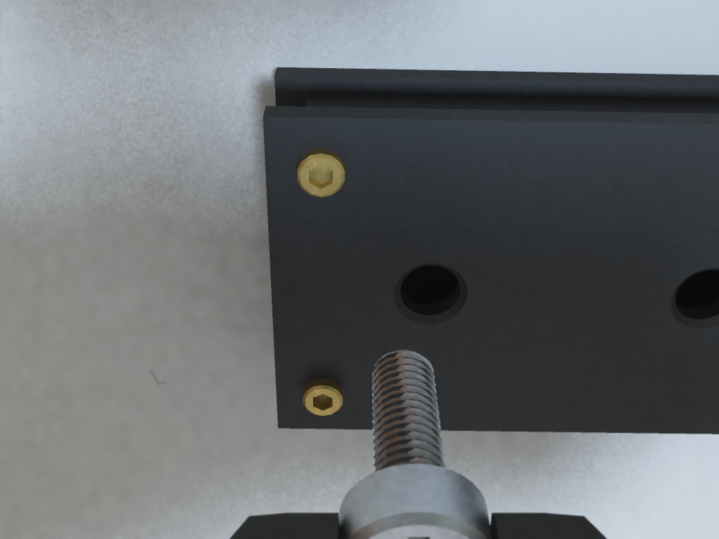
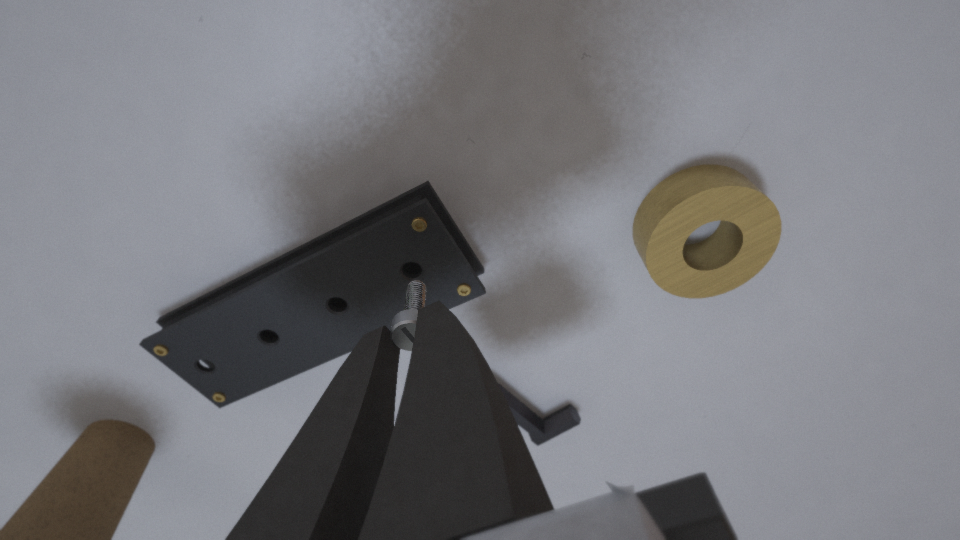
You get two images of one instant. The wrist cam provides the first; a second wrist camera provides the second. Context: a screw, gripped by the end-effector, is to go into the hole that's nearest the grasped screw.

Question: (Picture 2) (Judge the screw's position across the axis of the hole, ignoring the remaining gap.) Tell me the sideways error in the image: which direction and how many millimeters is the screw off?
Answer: Right, 2.2 mm
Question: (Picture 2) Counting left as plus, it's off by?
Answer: -2.2 mm
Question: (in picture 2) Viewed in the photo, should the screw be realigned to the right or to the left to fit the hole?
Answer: Left
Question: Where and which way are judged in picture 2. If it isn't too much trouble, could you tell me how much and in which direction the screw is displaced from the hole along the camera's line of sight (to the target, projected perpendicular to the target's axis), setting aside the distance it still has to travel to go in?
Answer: 2.9 mm toward the camera
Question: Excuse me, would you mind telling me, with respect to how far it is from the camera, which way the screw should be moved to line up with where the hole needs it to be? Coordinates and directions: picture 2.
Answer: Farther from the camera
